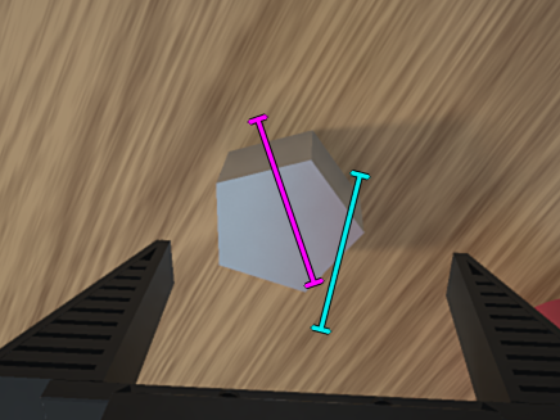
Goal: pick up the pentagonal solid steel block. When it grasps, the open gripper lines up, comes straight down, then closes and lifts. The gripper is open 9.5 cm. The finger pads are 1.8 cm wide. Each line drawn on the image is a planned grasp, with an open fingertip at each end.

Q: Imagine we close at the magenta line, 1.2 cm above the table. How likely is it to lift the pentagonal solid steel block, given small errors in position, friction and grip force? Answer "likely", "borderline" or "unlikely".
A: likely
